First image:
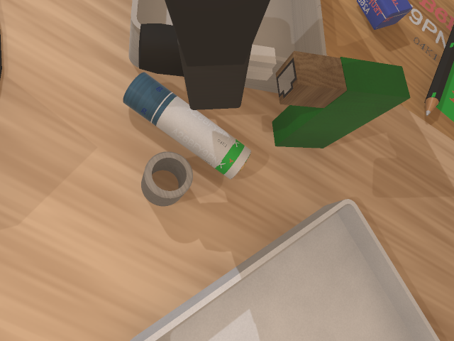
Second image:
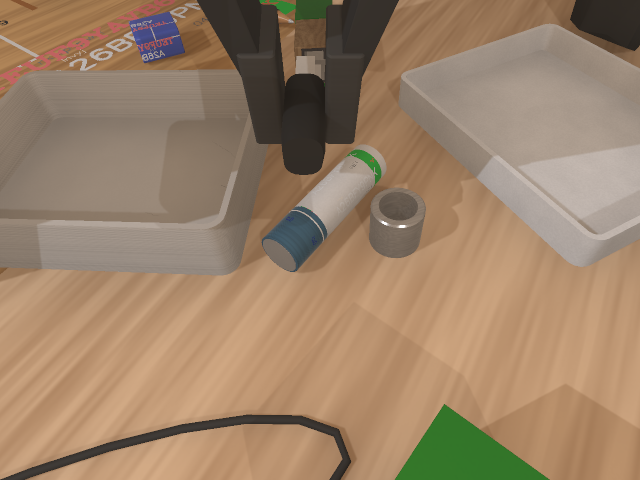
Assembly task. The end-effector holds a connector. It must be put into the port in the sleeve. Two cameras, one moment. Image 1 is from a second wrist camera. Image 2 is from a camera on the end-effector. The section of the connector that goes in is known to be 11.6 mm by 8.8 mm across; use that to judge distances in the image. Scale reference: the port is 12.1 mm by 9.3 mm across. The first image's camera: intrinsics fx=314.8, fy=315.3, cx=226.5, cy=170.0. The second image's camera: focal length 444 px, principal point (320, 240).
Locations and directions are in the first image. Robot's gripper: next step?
Twist the connector 3 deg anticlockwise, as seen from its back end. Shift the connector 4.4 mm toward the bottom of the picture and 1.1 mm away from the viewer. Then slide it straight in.
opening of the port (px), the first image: (285, 78)
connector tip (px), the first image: (269, 64)
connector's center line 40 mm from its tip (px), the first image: (164, 50)
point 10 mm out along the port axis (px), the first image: (263, 75)
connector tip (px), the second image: (306, 70)
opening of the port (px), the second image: (314, 66)
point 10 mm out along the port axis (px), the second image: (314, 80)
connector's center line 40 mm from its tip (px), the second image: (303, 140)
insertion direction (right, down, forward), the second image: [0.00, -0.78, 0.63]
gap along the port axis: 8.9 mm
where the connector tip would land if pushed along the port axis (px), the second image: (306, 57)
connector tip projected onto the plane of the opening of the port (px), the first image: (289, 67)
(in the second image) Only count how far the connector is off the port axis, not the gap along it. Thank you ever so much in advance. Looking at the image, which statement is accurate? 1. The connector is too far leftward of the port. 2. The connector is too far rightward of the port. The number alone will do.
1
